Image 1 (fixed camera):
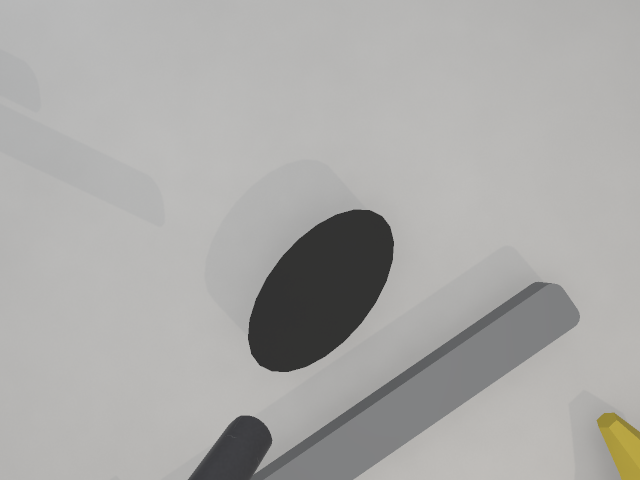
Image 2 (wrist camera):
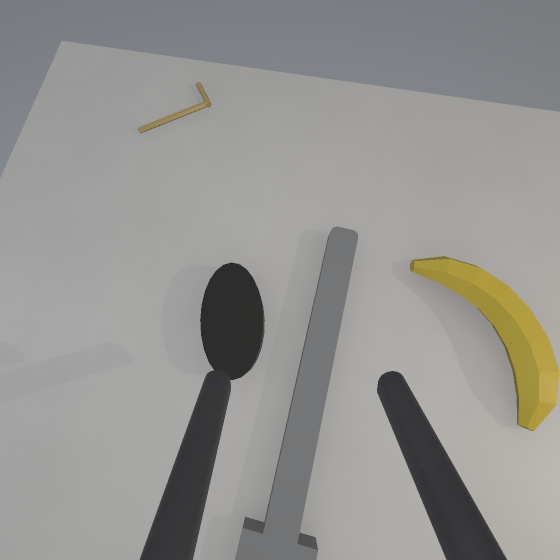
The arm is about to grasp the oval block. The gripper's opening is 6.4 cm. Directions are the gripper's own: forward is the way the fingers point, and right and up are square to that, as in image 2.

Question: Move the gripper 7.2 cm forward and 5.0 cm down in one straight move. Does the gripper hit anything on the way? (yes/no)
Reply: yes
